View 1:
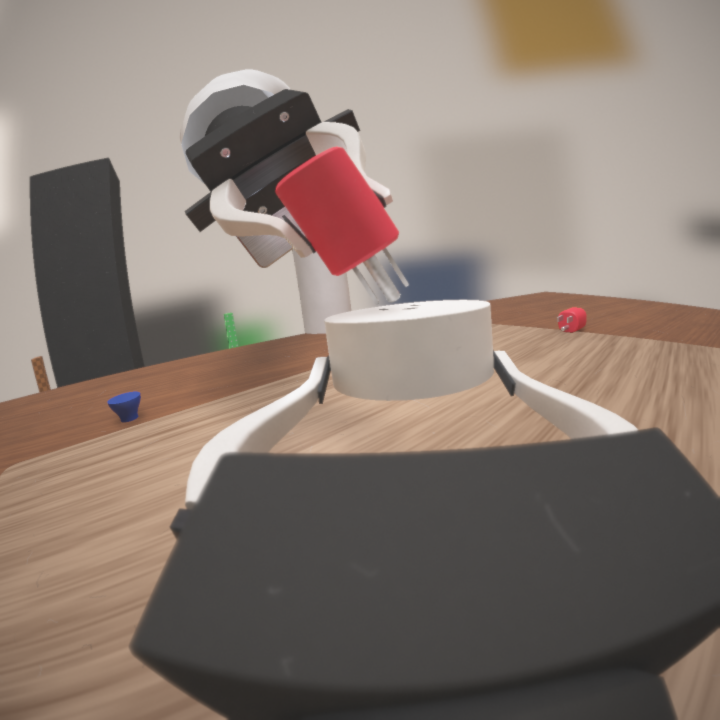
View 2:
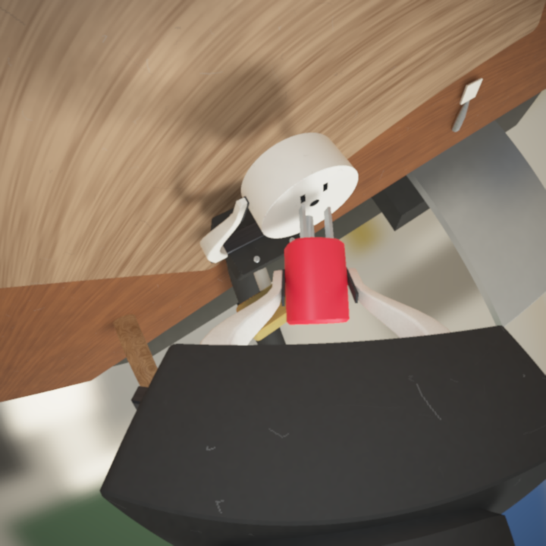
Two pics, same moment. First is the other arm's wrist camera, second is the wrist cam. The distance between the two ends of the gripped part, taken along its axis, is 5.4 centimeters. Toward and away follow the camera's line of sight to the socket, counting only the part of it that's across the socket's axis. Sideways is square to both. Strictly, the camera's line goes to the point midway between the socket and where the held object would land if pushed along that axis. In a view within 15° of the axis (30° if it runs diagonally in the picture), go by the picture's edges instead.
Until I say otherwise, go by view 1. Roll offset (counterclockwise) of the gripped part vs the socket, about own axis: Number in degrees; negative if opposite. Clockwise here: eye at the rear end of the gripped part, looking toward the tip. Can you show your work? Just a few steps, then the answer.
Across its tip, its midline runs from [376, 306] to [410, 285]
Matched to the socket, that would run from [377, 307] to [408, 285]
So it's rolled about 17° clockwise
Final answer: -17
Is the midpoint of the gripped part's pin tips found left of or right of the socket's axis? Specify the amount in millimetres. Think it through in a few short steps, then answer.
Tip at [393, 296], socket at [404, 307]
Gap along the axis ≈ 4.9 mm
Pushed straight in, it lands at [394, 309]
Its miss has a component of 9.5 px left
Scale that way ≈ 2.74 px/mm
Offset = 9.5 / 2.74 = 3.5 mm
Final answer: Left, 3.5 mm
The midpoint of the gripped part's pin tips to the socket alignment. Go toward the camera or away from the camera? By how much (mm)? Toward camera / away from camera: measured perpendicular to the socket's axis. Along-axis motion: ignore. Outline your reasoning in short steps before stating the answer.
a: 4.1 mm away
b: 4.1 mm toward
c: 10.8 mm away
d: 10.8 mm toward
View 1: tip at [393, 296], socket at [404, 307]
View 2: tip at [311, 211], socket at [314, 197]
Let g be the gap along the axis, d the offset away from view 1's camera, and s the offset to the right in view 1
s ≈ -3.5 mm
In view 1 it looks 4.5 mm out along the axis: 1.0 g + 0.08 d = 4.5
In view 2 it looks -5.2 mm across the axis (right is positive): 0.57 d + 0.82 s = -5.2
Solving: g = 4.8 mm, d = -4.1 mm
Final answer: a
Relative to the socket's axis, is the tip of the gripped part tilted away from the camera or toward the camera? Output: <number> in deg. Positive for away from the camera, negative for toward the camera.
+11
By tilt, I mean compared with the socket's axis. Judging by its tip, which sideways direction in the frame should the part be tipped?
Left
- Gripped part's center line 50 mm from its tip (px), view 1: [315, 178]
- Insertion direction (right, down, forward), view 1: [0.12, 0.97, 0.21]
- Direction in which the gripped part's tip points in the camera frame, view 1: [0.54, 0.78, 0.31]
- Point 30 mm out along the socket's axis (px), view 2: [347, 247]
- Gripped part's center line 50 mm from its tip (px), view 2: [317, 314]
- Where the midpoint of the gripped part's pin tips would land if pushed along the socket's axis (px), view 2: [306, 204]
